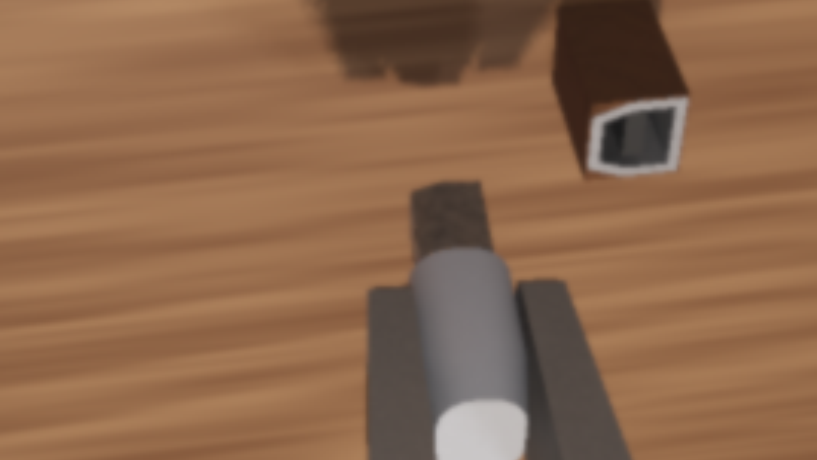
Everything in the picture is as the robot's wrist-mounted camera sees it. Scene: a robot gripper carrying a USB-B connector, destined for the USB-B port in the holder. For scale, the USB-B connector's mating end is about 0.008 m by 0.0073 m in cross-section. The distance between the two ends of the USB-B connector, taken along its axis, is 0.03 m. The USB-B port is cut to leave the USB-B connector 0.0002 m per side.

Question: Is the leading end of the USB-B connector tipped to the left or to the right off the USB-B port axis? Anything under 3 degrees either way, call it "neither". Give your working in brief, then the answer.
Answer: Leading end at [444, 207]
20 mm back along its center line: [467, 353]
If it were straight, that would be at [476, 359]
The difference has a component of 7.1 px to the left
At about 10.43 px/mm, that's 7.1 / 10.43 = 0.7 mm
Its back end leans asin(0.7 / 20) = 2° that way, so its leading end points to the right
Answer: neither

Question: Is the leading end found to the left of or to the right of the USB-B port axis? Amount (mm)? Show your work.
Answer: Leading end at [444, 207], USB-B port at [636, 139]
Gap along the axis ≈ 2.4 mm
Pushed straight in, it lands at [440, 191]
Its miss has a component of 202.6 px to the left
Scale that way ≈ 9.37 px/mm
Offset = 202.6 / 9.37 = 21.6 mm
Answer: Left, 21.6 mm

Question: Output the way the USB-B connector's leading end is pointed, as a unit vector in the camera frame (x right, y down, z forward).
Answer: [-0.07, -0.60, 0.80]

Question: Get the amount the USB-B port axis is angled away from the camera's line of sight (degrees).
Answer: 47 degrees
